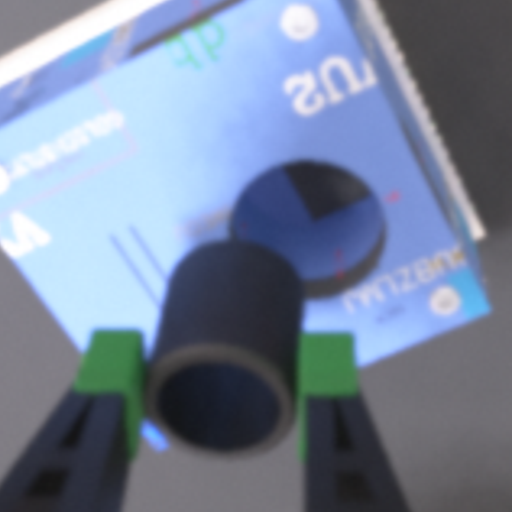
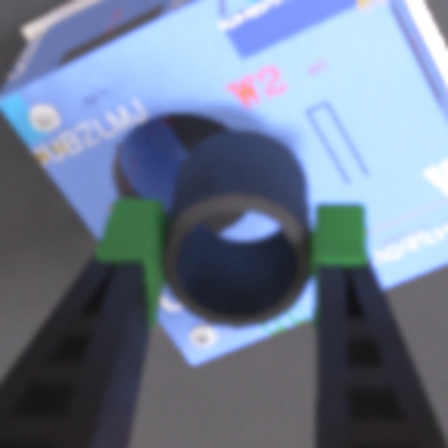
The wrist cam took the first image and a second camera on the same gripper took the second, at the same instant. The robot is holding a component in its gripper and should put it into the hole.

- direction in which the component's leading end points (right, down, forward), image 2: [-0.04, -0.44, 0.90]
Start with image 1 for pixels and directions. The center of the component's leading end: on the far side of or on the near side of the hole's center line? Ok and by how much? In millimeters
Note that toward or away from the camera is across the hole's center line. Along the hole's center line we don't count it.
far side, 5.1 mm
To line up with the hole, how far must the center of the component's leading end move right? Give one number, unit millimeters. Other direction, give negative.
9.7
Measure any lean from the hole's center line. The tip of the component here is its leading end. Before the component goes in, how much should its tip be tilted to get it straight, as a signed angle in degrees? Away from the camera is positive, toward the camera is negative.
+6.7°
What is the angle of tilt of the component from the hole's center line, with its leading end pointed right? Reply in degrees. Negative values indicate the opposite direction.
1.9
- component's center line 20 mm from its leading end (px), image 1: (221, 390)
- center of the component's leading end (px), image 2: (242, 191)
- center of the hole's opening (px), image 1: (307, 233)
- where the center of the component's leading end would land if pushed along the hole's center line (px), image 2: (247, 154)
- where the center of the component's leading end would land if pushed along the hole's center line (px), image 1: (240, 258)
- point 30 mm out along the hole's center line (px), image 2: (162, 287)
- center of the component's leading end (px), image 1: (236, 296)
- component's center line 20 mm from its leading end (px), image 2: (238, 254)
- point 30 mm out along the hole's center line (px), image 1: (305, 343)
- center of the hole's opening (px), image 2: (186, 177)
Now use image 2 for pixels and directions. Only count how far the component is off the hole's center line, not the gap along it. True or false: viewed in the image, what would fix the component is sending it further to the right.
False
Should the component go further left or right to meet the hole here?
left
